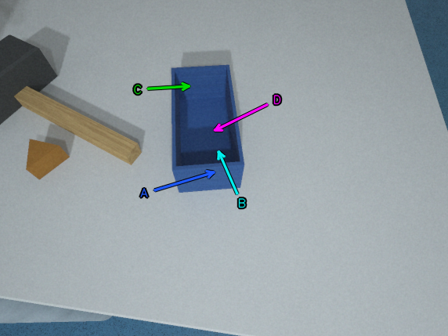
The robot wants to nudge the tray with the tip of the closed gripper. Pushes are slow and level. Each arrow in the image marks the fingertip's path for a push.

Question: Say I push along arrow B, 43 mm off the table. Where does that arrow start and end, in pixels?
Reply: From (237, 193) to (218, 152)

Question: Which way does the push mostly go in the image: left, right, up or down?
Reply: up

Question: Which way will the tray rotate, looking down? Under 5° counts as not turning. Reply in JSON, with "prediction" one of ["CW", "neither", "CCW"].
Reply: {"prediction": "neither"}
